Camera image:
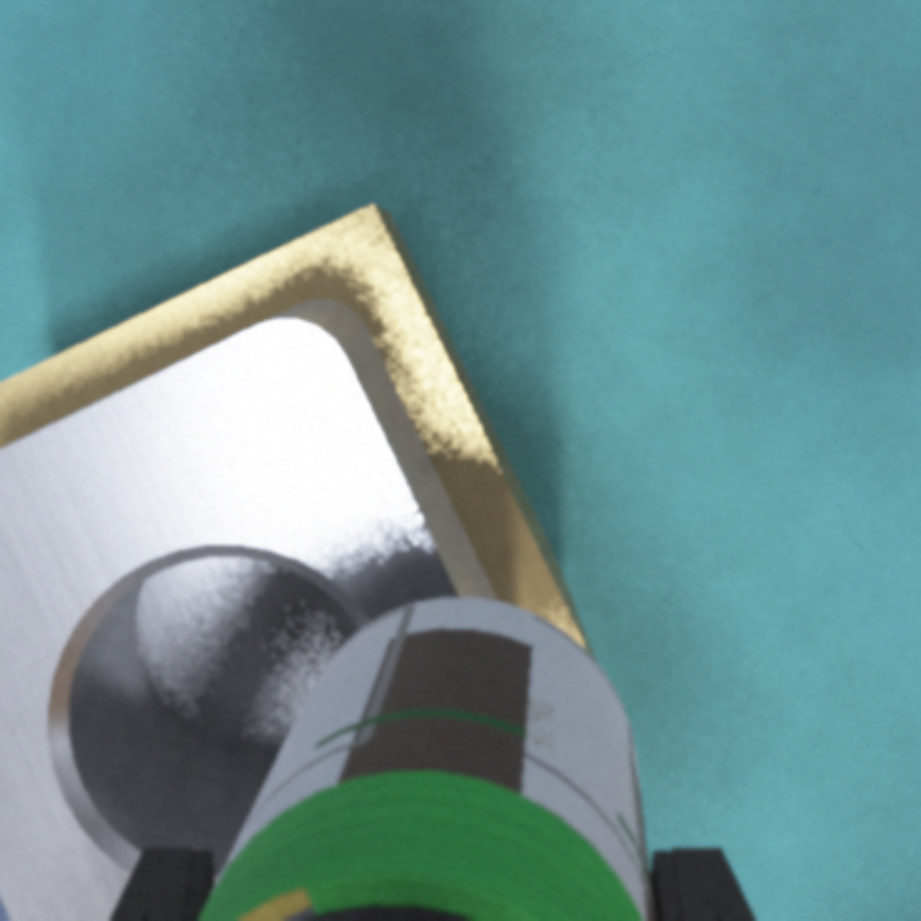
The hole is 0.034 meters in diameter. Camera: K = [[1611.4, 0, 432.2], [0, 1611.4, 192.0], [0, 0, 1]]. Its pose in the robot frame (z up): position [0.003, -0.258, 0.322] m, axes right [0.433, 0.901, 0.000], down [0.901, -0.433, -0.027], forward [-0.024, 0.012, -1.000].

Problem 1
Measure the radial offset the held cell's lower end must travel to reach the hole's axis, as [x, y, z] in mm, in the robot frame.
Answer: [-10.4, -22.8, 0.0]
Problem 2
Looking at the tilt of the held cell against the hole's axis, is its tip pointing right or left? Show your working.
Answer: Tip at x=464, y=766
30 mm back along its center line: x=439, y=911
If it were straight, that would be at x=471, y=893
The difference has a component of 28.4 px left
At about 12.9 px/mm, that's 28.4 / 12.9 = 2.2 mm
Its rear end leans asin(2.2 / 30) = 4° that way, so its tip points right
Answer: right
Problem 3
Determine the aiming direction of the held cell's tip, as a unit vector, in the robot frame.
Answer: [-0.01, 0.10, -1.00]
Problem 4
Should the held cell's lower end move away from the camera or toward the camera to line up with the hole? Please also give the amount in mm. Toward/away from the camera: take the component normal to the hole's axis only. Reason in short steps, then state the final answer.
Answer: Tip at x=464, y=766, hole at x=224, y=721
Gap along the axis ≈ 15.9 mm
Pushed straight in, it lands at x=461, y=717
Its miss has a component of 48.2 px toward the camera
Scale that way ≈ 9.51 px/mm
Offset = 48.2 / 9.51 = 5.1 mm
Answer: away, 5.1 mm
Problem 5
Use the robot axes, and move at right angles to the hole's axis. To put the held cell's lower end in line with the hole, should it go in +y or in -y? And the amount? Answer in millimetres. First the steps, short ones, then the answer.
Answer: Move right ≈ -24.6 mm, along [0.59, 0.81, 0.00]
Move away from the camera ≈ 5.1 mm, along [0.81, -0.59, 0.00]
y: -24.6 × 0.81 + 5.1 × -0.59 = -22.9 mm
Answer: -y, 22.9 mm
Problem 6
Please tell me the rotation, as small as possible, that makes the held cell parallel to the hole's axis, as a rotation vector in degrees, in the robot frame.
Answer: [-5, 0, 0]
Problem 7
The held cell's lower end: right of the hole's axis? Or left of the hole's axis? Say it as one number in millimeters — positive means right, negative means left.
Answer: 24.6
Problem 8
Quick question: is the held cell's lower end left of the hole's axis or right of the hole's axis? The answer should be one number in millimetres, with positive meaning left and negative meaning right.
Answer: -24.6
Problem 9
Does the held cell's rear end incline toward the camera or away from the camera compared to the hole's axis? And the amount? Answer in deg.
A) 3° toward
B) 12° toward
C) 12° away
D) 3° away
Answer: D
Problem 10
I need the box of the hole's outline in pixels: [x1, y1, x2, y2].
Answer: [64, 560, 384, 883]
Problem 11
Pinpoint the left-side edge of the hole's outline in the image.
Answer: x=67, y=692
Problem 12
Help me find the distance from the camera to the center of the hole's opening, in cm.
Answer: 18.1 cm
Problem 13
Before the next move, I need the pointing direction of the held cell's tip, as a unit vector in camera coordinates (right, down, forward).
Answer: [0.08, -0.02, 1.00]
